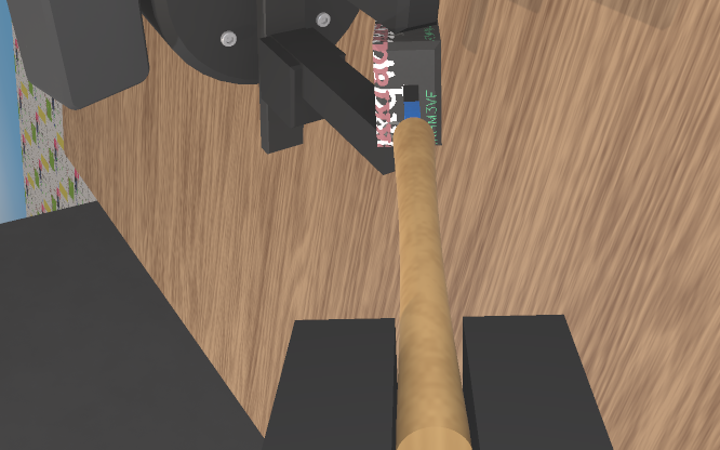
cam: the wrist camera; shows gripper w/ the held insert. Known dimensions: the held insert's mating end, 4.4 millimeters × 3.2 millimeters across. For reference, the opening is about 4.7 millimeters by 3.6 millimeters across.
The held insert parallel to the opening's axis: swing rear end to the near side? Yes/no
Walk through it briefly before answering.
Tip at [411, 108]
50 mm back along its center line: [420, 245]
If it were straight, that would be at [414, 234]
The difference has a component of 11.3 px to the far side
At about 5.64 px/mm, that's 11.3 / 5.64 = 2.0 mm
Its rear end leans asin(2.0 / 50) = 2° that way, so its tip points to the near side
Answer: yes
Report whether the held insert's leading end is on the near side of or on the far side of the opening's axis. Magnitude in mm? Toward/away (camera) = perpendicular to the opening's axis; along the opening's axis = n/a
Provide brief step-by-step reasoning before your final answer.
Tip at [411, 108], opening at [411, 94]
Gap along the axis ≈ 11.2 mm
Pushed straight in, it lands at [411, 90]
Its miss has a component of 4.6 px to the near side
Scale that way ≈ 4.1 px/mm
Offset = 4.6 / 4.1 = 1.1 mm
Answer: near side, 1.1 mm
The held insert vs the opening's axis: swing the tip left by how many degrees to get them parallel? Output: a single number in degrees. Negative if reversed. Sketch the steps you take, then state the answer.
Tip at [411, 108]
50 mm back along its center line: [420, 245]
If it were straight, that would be at [414, 234]
The difference has a component of 5.6 px right
At about 6.62 px/mm, that's 5.6 / 6.62 = 0.8 mm
Its rear end leans asin(0.8 / 50) = 1° that way, so its tip points left
Answer: -1
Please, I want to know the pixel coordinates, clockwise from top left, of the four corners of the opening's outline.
[402, 85], [418, 84], [419, 104], [403, 104]
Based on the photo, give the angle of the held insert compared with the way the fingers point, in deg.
7 deg
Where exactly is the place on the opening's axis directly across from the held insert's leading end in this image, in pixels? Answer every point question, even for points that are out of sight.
[411, 113]
